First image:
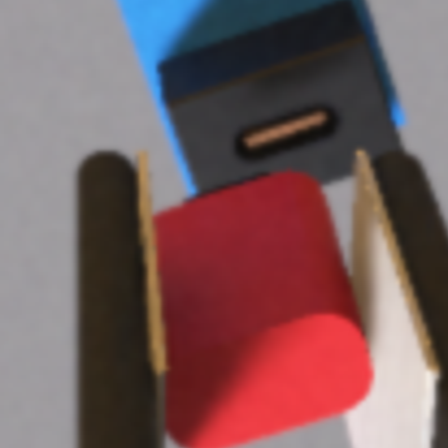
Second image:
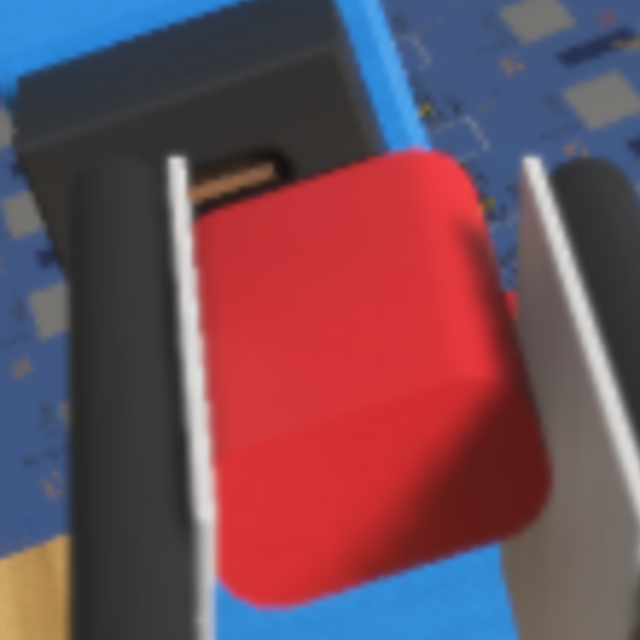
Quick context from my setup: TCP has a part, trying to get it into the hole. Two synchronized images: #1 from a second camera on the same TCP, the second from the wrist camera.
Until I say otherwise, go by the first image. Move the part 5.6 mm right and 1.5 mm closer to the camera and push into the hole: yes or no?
Yes. It's already straight, so go ahead.

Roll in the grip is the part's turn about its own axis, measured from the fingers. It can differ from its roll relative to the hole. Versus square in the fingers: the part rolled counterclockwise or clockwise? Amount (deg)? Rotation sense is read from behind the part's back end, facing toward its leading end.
19.7° counterclockwise
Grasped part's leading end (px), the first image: [230, 196]
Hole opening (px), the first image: [286, 133]
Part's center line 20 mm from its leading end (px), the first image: [248, 303]
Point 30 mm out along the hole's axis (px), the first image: [331, 286]
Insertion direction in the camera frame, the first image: [-0.02, -0.40, 0.92]
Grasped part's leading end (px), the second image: [319, 193]
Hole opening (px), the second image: [211, 195]
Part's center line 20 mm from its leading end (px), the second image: [349, 364]
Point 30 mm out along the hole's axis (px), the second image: [227, 456]
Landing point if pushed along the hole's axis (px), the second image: [312, 143]
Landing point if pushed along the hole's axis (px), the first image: [223, 165]

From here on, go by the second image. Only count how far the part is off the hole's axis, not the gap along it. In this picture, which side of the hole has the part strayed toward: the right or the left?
It has strayed toward the right.

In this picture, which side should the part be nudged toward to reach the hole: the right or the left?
It should be nudged toward the left.

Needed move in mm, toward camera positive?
-2.3 mm

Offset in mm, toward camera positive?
2.3 mm
